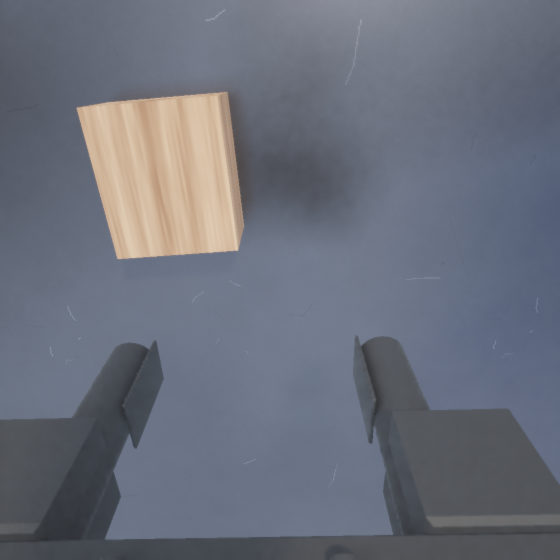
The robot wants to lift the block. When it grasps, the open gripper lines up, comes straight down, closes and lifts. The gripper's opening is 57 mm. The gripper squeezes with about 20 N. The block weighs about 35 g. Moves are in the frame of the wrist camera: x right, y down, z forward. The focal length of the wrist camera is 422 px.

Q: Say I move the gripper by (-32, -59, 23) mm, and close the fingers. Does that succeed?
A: Yes.
